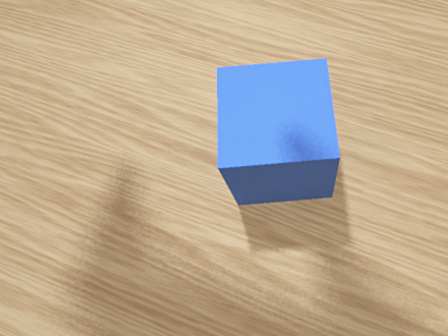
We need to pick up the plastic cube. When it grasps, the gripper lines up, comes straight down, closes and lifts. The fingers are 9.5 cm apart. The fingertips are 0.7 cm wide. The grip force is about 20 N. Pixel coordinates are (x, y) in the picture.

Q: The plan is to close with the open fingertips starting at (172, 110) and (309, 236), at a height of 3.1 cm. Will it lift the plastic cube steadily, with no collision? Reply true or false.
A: false
